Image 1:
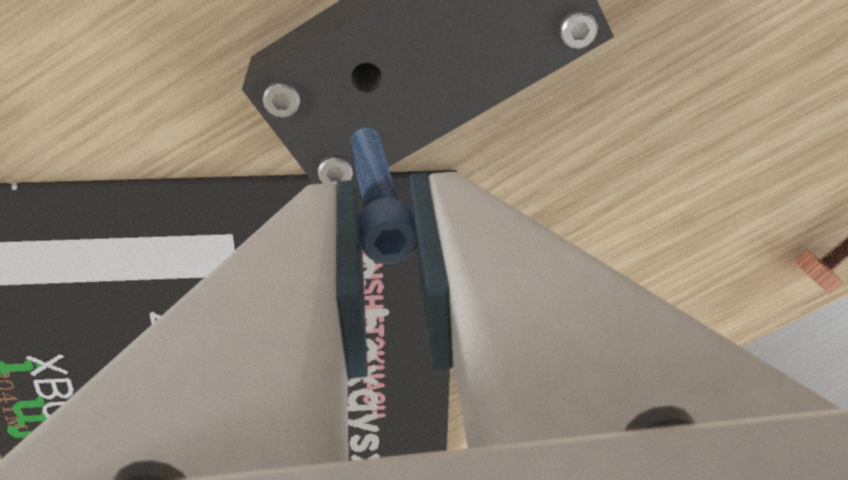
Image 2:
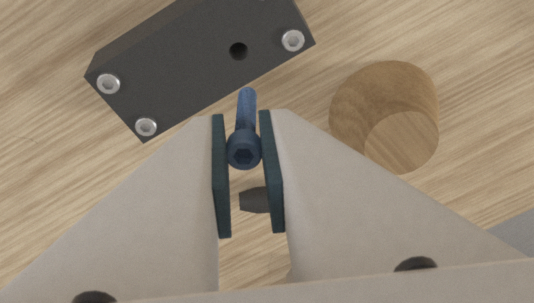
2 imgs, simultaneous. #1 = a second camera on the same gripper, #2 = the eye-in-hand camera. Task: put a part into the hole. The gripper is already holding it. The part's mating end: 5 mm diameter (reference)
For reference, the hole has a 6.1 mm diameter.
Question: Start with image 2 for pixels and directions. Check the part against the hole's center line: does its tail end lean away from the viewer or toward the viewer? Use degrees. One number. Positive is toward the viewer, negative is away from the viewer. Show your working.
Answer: If it were straight, the part would be seen about 28° from end-on
It's seen about 25° from end-on
Its tail end leans 28 - 25 = 3° toward the viewer, so its tip points away from the viewer
=> 3
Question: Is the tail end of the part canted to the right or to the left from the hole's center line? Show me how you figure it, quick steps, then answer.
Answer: Tip at (247, 94)
20 mm back along its center line: (245, 133)
If it were straight, that would be at (252, 135)
The difference has a component of 7.2 px to the left
At about 4.4 px/mm, that's 7.2 / 4.4 = 1.6 mm
Its tail end leans asin(1.6 / 20) = 5° that way, so its tip points to the right
=> left
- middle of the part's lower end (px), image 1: (365, 140)
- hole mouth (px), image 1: (366, 77)
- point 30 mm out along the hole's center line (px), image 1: (371, 142)
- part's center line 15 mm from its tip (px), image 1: (376, 186)
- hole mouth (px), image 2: (238, 51)
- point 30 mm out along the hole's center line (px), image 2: (243, 96)
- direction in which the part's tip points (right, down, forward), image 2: [0.00, -0.52, 0.86]
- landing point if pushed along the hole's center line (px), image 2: (242, 51)
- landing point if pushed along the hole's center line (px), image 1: (361, 78)
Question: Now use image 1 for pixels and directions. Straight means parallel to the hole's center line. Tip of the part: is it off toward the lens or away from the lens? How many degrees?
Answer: Toward the lens, 2°
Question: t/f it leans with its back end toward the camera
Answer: false
